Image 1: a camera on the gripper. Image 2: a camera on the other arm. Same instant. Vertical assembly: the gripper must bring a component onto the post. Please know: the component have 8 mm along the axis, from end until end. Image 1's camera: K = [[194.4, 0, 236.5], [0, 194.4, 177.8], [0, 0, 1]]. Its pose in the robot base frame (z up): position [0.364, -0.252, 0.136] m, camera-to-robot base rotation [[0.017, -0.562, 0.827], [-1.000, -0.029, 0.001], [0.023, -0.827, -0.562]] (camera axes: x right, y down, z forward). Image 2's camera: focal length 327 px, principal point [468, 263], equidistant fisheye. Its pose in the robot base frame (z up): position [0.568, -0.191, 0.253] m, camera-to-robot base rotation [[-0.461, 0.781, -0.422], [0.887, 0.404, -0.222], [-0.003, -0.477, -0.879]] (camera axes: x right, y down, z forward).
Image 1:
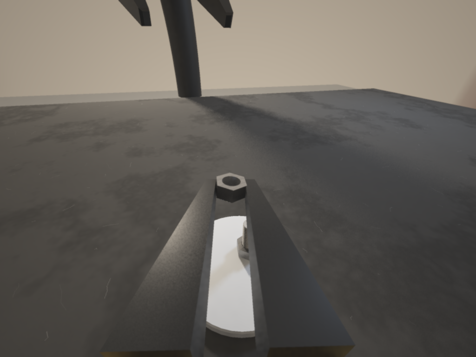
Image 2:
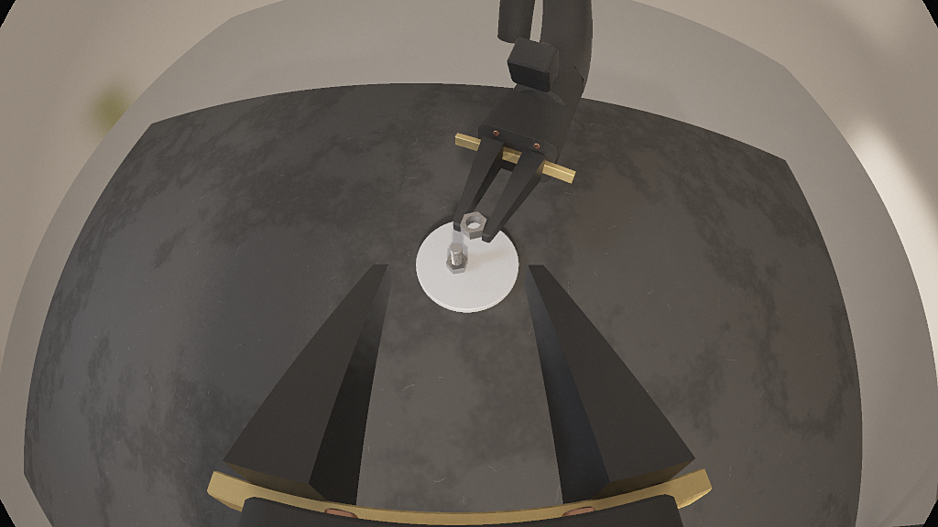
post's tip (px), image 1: [250, 223]
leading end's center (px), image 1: [230, 193]
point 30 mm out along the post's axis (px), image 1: [253, 188]
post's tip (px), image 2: [455, 247]
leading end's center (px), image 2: [474, 229]
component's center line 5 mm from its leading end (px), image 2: [473, 225]
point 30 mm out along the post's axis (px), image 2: [454, 225]
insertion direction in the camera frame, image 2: [0.00, 0.48, 0.88]
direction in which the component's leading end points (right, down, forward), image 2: [0.10, 0.46, 0.88]
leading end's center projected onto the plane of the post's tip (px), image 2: [474, 250]
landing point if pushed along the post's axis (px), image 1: [230, 228]
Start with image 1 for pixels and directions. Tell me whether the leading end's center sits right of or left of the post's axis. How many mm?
13.5 mm left
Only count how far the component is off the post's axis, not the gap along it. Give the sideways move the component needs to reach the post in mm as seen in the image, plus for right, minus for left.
+13.5 mm
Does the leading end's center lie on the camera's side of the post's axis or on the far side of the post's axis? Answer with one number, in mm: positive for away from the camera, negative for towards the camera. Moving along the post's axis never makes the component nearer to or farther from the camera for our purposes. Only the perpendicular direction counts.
-4.6
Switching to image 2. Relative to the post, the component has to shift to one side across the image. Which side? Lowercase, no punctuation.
left
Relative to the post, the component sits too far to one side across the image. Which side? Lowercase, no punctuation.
right
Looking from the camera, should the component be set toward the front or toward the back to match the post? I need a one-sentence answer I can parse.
It should be set toward the back.
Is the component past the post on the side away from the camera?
No
